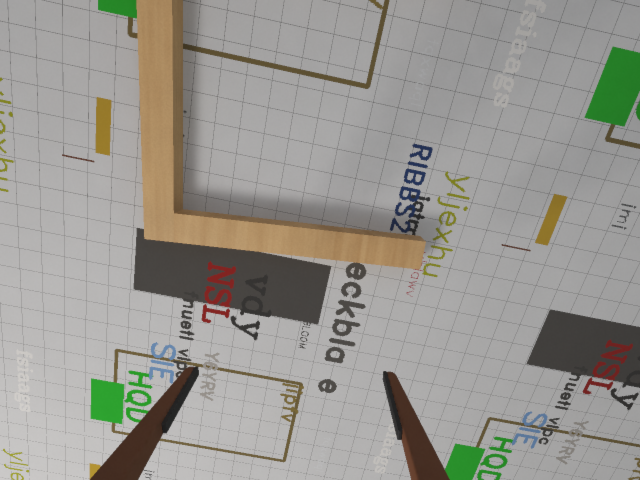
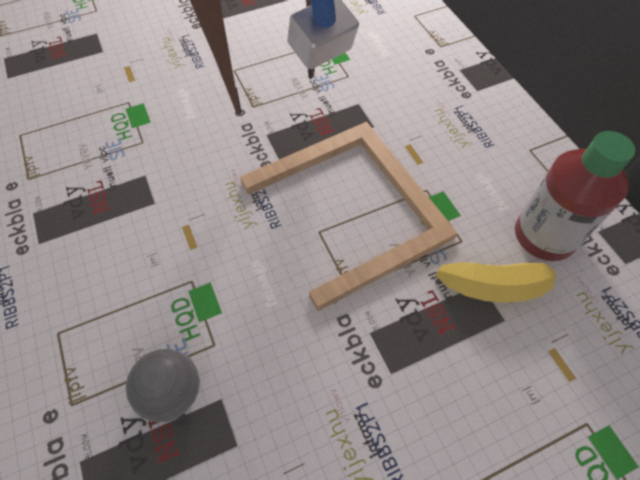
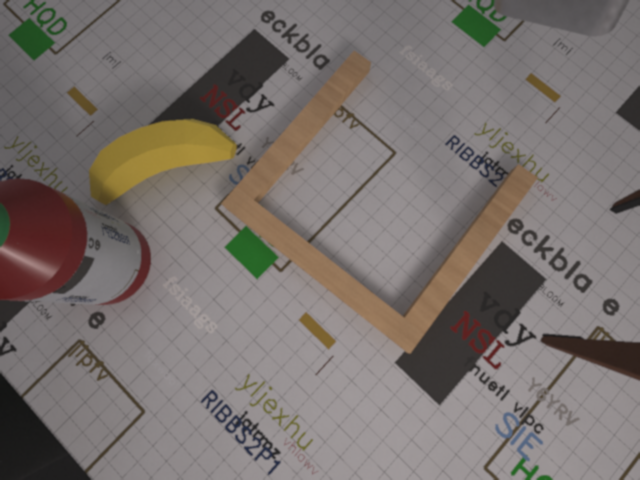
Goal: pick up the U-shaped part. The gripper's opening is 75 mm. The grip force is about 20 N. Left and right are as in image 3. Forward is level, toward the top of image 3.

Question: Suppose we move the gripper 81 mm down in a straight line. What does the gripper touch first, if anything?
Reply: The table
